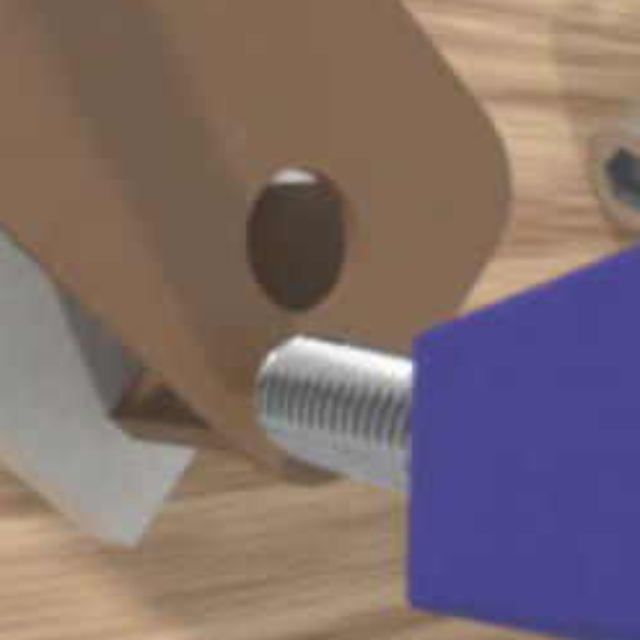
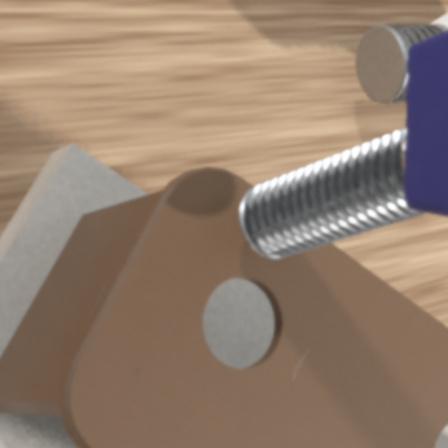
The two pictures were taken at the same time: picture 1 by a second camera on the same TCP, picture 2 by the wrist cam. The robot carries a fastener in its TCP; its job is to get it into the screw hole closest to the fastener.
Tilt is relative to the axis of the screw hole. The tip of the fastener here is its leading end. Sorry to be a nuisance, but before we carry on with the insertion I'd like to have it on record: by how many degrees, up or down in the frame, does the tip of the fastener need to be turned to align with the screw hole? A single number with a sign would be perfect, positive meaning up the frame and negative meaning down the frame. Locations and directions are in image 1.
-4.9°

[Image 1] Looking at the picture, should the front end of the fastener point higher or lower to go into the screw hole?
lower

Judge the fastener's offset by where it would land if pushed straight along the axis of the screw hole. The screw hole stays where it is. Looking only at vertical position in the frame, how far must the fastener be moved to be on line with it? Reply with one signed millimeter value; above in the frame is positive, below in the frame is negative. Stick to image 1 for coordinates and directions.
+10 mm

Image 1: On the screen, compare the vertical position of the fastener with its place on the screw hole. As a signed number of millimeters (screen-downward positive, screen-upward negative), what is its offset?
+10 mm

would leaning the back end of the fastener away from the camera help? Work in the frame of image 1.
yes

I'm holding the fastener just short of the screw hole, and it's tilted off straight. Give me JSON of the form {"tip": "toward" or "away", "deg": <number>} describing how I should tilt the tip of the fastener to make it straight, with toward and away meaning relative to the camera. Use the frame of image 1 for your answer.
{"tip": "toward", "deg": 7.1}

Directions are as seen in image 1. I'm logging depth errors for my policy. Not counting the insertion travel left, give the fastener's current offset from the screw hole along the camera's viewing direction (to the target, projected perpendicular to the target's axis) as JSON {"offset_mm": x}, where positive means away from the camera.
{"offset_mm": -2}

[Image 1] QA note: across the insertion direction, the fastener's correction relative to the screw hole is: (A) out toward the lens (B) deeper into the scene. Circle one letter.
B
